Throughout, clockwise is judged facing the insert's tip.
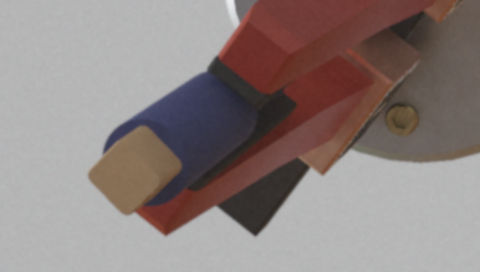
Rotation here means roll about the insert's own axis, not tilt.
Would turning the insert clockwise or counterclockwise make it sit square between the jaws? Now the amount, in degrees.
counterclockwise, 9°
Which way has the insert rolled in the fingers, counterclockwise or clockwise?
clockwise
